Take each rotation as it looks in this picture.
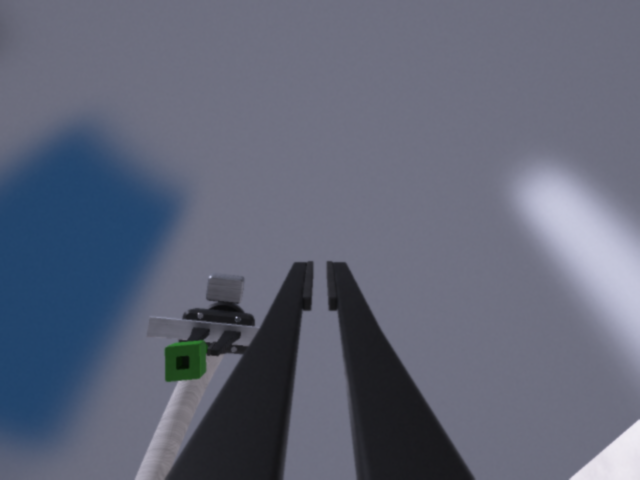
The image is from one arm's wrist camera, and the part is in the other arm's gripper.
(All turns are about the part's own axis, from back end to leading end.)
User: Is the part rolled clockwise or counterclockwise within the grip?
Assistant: Counterclockwise
